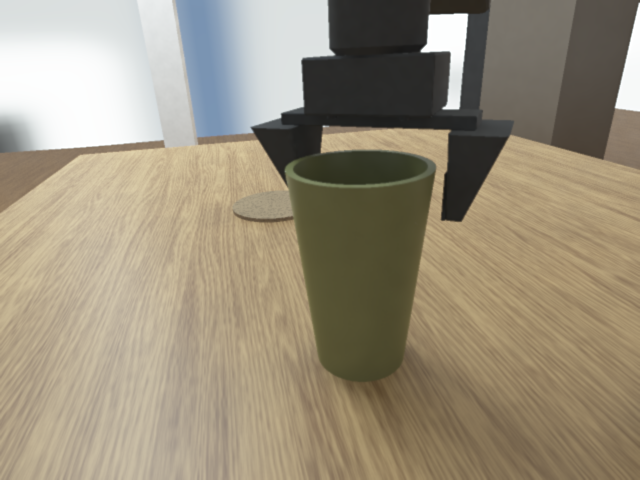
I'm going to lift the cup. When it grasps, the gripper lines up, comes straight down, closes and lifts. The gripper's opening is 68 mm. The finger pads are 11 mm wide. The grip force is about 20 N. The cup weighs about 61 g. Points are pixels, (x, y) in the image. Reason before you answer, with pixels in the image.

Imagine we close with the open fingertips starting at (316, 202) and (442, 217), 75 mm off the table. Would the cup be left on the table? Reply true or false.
Way in: clear.
The fingers overlap it by 29 mm from their tips.
Width at the pads: 58 mm
Once gripped, the pads press on it about 20° from head-on.
Weight: about 61 g
Center of mass: (360, 270), 24 mm horizontally from the middle of where it's gripped
The pads can hold that.
Answer: false
